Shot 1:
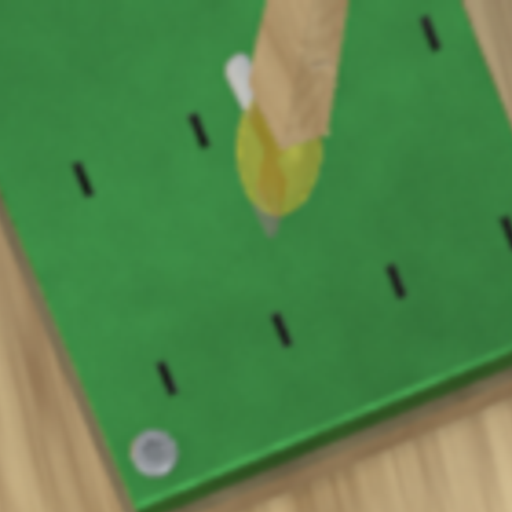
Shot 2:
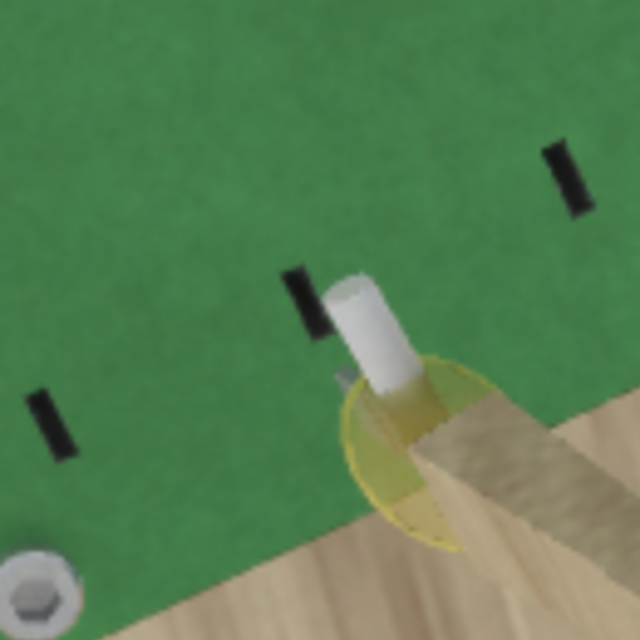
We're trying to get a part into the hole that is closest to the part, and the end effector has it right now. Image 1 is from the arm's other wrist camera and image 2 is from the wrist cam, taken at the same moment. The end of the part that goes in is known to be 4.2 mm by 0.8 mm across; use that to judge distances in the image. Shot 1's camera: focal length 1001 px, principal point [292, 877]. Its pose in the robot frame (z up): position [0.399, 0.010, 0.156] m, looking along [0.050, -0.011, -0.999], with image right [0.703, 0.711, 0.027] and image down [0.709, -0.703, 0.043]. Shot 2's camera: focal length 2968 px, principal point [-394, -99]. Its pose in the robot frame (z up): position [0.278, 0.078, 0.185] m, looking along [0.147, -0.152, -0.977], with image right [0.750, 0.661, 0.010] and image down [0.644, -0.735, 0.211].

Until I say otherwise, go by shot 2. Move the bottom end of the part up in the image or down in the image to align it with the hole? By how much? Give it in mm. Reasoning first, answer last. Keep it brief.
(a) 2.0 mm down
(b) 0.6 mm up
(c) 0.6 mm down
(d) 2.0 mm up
Tip at [355, 398], hole at [307, 303]
Gap along the axis ≈ 20.5 mm
Pushed straight in, it lands at [268, 271]
Its miss has a component of 31.9 px up in the image
Scale that way ≈ 15.74 px/mm
Offset = 31.9 / 15.74 = 2.0 mm
Answer: a
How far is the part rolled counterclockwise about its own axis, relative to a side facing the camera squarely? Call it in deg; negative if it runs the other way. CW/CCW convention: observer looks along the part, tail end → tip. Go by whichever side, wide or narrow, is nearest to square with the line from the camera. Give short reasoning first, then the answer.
Across its tip, its midline runs from [349, 402] to [362, 394]
Square to the camera, that would run from [351, 404] to [359, 392]
So it's rolled about 26° clockwise
Answer: -26
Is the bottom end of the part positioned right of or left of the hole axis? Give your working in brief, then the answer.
Tip at [355, 398], hole at [307, 303]
Gap along the axis ≈ 20.5 mm
Pushed straight in, it lands at [268, 271]
Its miss has a component of 40.8 px left
Scale that way ≈ 16.5 px/mm
Offset = 40.8 / 16.5 = 2.5 mm
Answer: left
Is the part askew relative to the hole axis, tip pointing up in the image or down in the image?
down
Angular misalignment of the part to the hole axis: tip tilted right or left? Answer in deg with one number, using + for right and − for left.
-8
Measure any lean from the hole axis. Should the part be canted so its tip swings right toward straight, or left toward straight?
Right
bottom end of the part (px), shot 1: [264, 222]
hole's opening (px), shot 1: [281, 329]
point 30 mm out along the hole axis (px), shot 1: [286, 189]
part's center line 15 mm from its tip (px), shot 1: [285, 117]
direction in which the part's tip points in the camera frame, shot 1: [-0.17, 0.07, 0.98]
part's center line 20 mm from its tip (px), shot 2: [523, 505]
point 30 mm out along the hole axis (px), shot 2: [451, 506]
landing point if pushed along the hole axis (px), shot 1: [264, 313]
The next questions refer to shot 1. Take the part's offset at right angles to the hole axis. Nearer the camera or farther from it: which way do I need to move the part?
Nearer the camera.
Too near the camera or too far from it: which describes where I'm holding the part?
Too far from it.
